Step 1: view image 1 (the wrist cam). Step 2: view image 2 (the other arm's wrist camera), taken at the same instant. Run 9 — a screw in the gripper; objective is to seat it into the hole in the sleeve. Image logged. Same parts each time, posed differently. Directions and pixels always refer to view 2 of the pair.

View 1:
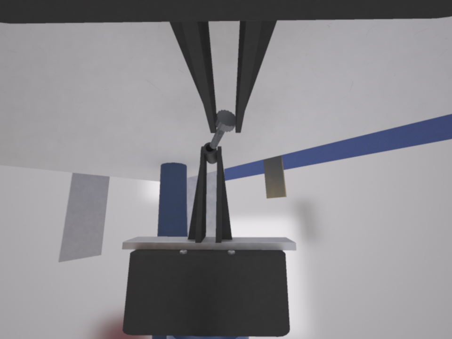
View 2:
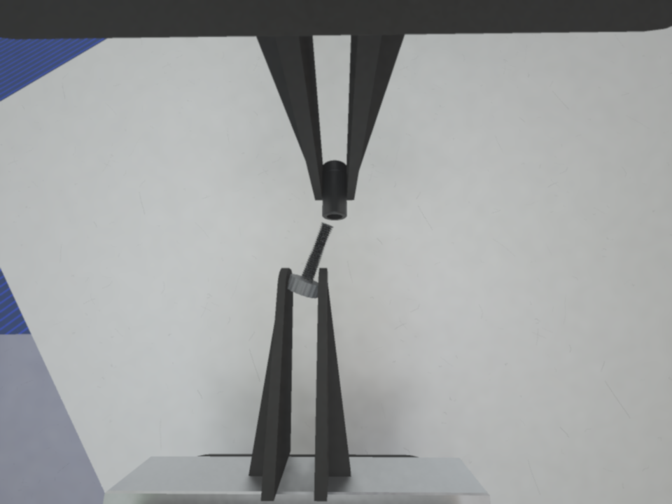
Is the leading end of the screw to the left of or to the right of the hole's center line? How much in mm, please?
3.0 mm left
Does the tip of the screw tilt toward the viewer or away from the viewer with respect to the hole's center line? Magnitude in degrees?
13 degrees toward

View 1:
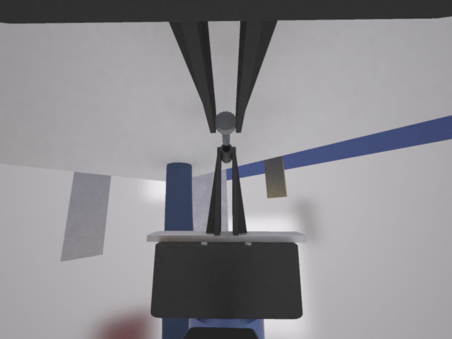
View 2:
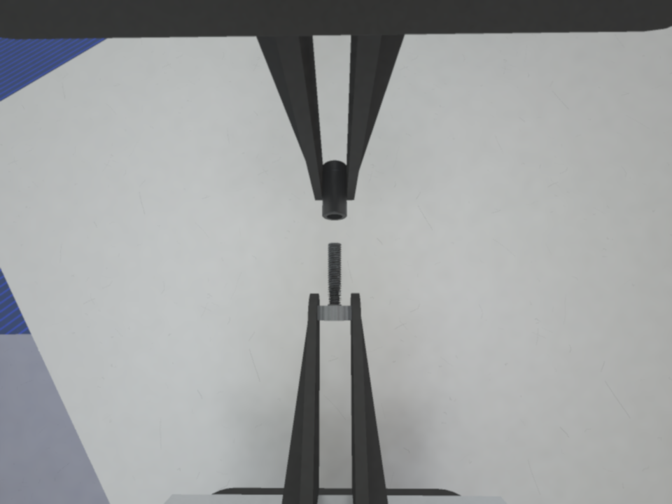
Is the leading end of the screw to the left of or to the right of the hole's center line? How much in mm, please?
0.0 mm
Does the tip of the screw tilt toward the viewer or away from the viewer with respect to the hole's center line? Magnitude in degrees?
0 degrees

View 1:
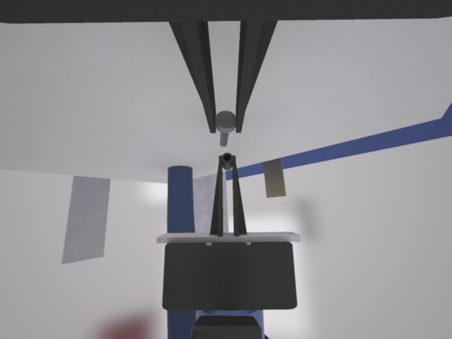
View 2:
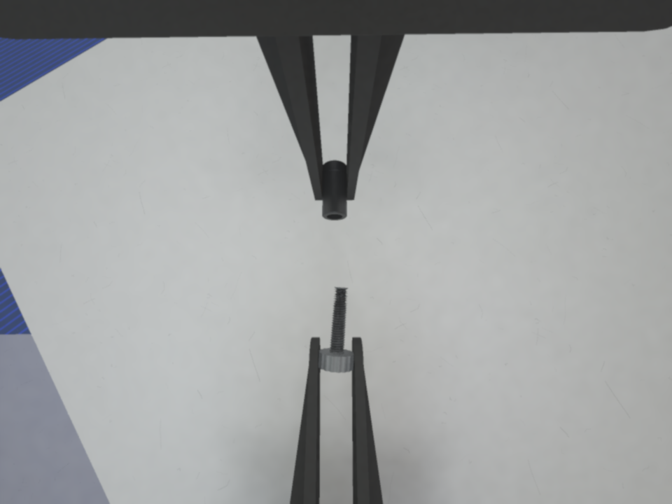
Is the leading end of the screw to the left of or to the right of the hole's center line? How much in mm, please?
2.7 mm right
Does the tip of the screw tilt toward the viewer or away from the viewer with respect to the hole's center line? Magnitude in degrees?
5 degrees toward

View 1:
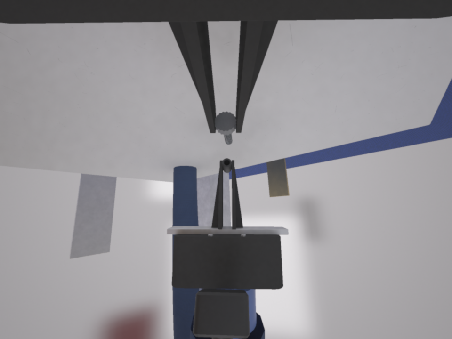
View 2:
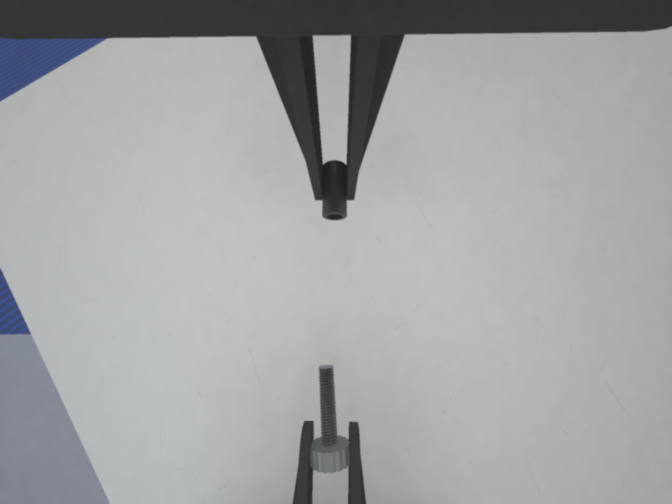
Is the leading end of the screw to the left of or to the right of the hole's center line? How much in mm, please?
3.3 mm left
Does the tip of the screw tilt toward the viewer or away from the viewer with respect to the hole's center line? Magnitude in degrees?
2 degrees away
